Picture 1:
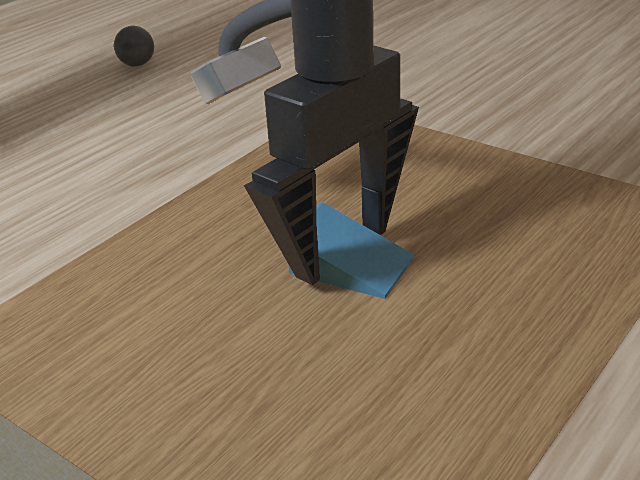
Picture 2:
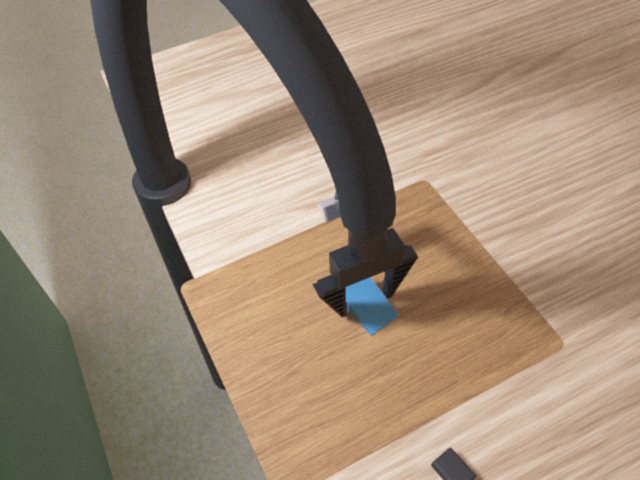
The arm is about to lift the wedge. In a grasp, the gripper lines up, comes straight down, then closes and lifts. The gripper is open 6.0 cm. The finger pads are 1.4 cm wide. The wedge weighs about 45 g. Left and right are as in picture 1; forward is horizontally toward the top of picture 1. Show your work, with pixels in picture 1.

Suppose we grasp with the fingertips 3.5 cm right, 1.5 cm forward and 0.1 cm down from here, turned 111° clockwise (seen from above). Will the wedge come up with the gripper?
Open fingertips: [370, 218] and [419, 261]
Their height above the table: 0.9 cm
Way in: clear.
The fingers overlap it by 0.3 cm from their tips.
They meet a corner or a slope.
That's too steep for friction to hold.
Answer: No.
